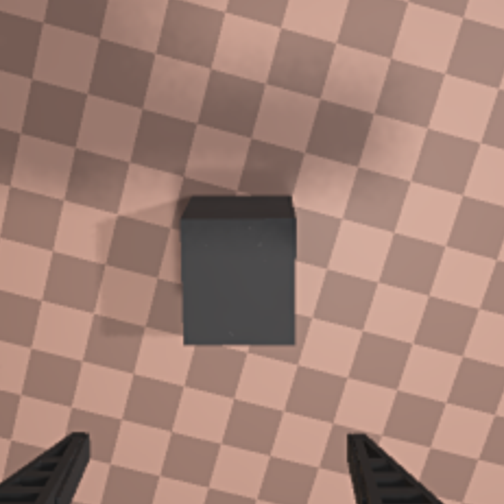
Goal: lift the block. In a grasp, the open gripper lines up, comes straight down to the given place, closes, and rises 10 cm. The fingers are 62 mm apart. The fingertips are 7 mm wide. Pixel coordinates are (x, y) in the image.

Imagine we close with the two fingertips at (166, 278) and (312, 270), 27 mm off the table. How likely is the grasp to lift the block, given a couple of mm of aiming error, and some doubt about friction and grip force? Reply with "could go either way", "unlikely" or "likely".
likely
